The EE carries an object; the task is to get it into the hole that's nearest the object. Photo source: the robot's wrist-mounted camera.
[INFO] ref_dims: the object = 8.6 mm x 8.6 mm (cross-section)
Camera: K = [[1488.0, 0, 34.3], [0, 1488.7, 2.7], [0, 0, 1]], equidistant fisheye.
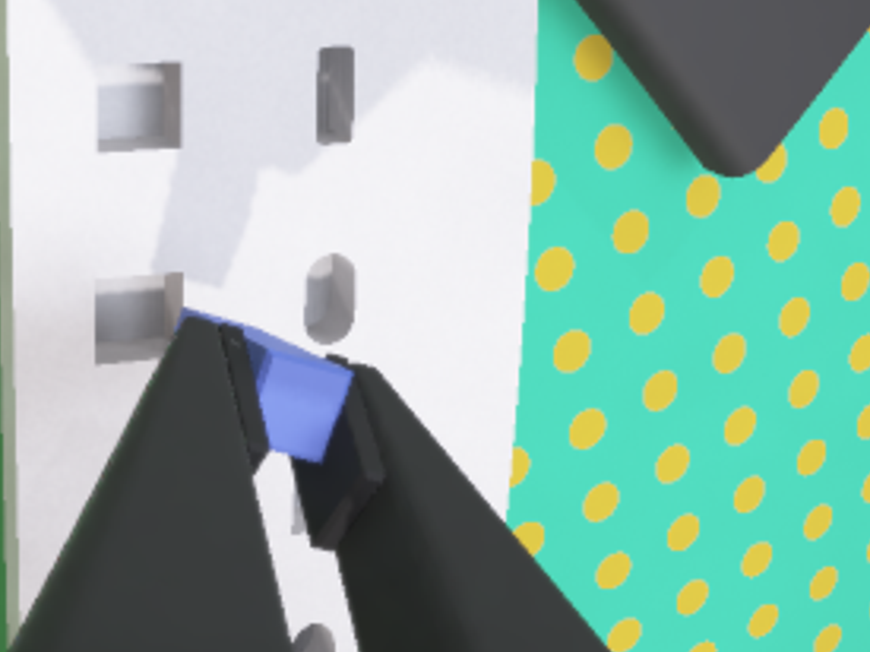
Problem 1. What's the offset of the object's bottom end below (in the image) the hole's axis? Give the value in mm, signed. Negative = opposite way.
+1.2

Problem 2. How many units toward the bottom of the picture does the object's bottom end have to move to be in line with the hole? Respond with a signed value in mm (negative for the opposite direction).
-1.2

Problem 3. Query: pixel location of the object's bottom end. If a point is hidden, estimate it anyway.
(206, 355)

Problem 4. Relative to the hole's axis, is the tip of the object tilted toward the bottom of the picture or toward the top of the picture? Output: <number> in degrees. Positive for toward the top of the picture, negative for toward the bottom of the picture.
-9

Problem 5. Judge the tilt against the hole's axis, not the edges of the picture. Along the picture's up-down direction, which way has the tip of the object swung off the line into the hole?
Downward

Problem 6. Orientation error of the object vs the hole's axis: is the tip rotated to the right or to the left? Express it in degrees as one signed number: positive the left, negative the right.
0

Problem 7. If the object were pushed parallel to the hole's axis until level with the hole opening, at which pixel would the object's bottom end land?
(178, 326)

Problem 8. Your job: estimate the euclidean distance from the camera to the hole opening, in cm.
16.1 cm

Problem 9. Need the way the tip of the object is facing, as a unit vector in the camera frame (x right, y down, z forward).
[-0.20, 0.04, 0.98]

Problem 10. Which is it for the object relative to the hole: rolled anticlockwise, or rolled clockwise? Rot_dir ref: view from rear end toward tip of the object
clockwise

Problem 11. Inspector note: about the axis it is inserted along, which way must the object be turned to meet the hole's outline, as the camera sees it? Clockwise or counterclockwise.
counterclockwise

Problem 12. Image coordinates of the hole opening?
(139, 318)

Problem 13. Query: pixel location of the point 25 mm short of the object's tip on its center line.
(296, 407)

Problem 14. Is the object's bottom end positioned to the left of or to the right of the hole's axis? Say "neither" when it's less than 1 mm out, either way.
right

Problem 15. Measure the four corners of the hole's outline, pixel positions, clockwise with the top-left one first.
(95, 279), (183, 271), (182, 356), (95, 365)

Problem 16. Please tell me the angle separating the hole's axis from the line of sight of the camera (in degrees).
24°

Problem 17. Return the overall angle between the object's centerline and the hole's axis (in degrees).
9°
